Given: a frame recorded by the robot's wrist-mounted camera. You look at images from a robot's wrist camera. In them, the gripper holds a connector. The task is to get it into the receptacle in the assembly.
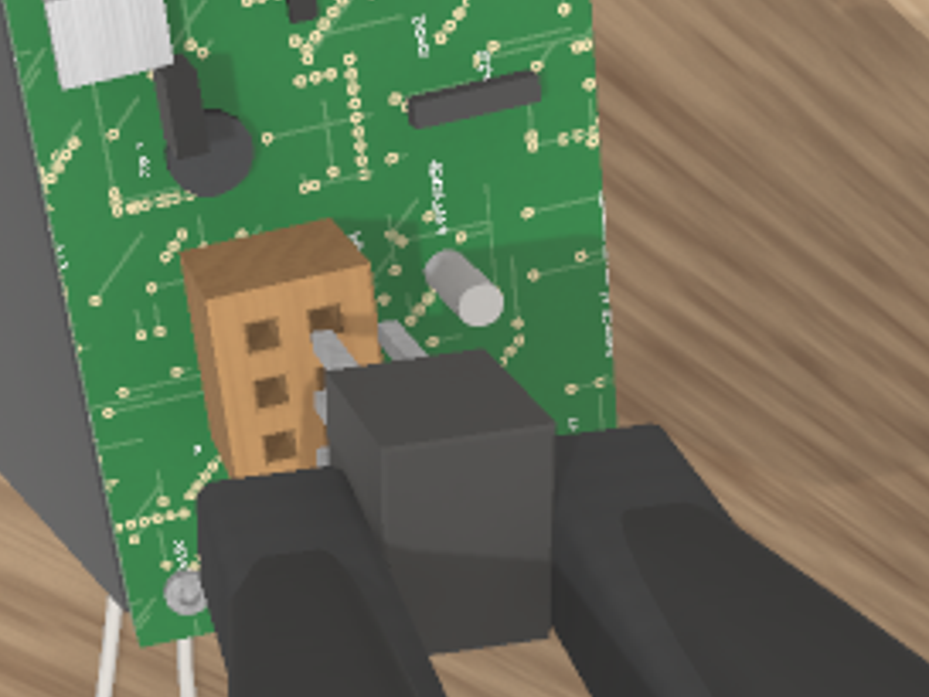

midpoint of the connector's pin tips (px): x=355, y=394
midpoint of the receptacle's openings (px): x=304, y=386
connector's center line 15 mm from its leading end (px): x=420, y=481
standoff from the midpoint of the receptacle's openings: 3.7 mm
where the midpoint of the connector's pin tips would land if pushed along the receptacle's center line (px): x=343, y=376
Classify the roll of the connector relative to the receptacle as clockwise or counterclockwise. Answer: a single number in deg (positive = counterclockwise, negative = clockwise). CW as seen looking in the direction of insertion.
-5
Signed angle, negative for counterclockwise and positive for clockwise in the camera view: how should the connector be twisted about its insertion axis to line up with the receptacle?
-5°
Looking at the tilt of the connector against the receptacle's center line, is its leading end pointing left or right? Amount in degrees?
1° left
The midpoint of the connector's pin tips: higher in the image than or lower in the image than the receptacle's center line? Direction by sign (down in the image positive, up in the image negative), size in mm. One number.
-0.9
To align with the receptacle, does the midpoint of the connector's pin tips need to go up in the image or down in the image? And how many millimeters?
0.9 mm down
